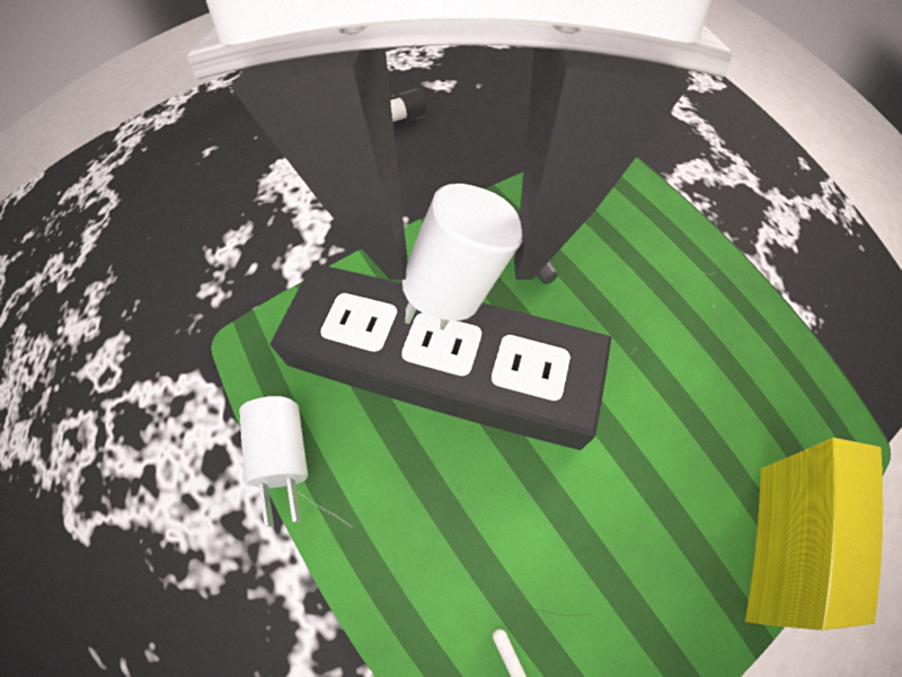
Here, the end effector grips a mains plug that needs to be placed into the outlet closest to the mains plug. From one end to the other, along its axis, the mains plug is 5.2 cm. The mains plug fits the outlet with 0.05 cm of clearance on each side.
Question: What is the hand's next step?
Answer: Tilt the mains plug's upper end 21° left and 3° towards the camera, pivoting on its bottom. Roll it 16° clockwise, as seen from its upper end. Move the mains plug 0.5 cm right and 0.3 cm away from the camera. Then push it straight in.

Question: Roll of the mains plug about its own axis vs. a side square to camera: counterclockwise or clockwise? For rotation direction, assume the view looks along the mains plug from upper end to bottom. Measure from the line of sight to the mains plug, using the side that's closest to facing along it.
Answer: counterclockwise
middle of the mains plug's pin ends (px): (424, 320)
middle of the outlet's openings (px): (441, 342)
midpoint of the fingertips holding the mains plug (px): (461, 270)
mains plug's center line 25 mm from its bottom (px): (447, 275)
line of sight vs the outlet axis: 27°
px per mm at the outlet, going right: 2.4
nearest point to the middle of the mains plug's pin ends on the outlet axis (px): (438, 310)
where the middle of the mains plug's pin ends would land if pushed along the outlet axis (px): (429, 351)
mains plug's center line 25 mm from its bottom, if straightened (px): (418, 279)
